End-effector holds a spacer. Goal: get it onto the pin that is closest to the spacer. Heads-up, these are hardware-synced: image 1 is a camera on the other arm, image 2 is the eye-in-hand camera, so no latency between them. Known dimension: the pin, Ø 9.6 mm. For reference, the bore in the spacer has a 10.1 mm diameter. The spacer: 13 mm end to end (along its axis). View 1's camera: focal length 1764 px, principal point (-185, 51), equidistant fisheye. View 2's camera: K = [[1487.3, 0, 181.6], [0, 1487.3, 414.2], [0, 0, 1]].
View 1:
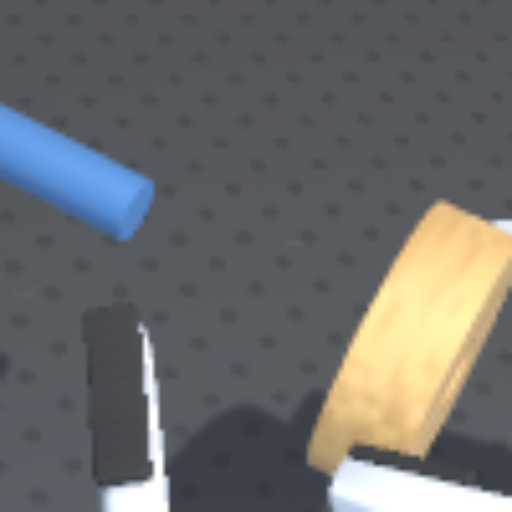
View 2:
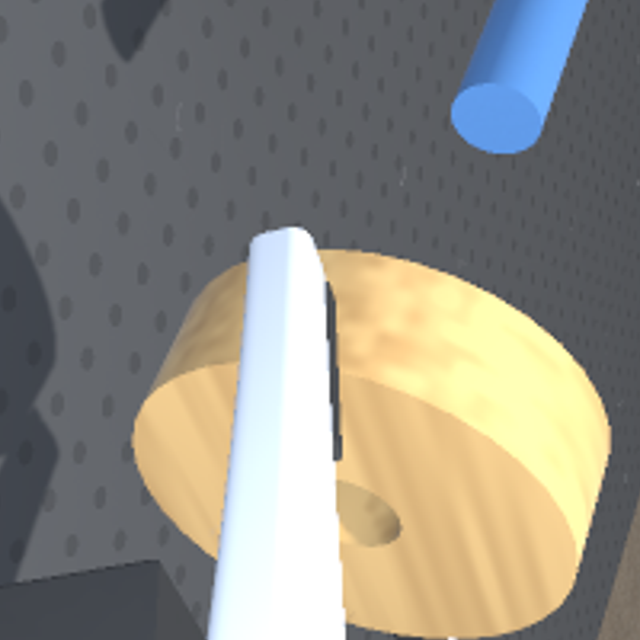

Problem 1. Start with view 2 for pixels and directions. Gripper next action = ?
It's lined up and straight, so push it straight on.
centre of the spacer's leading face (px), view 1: (377, 333)
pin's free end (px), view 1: (136, 210)
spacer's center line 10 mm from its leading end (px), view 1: (441, 365)
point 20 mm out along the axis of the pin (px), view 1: (258, 272)
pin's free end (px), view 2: (495, 119)
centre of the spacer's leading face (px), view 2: (387, 402)
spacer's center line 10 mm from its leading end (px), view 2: (354, 488)
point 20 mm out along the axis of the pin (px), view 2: (444, 255)
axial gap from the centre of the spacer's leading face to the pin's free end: 38.8 mm
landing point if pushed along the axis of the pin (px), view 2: (495, 120)
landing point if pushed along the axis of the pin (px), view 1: (137, 210)
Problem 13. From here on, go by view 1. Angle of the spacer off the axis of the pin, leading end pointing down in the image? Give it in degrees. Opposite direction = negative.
0
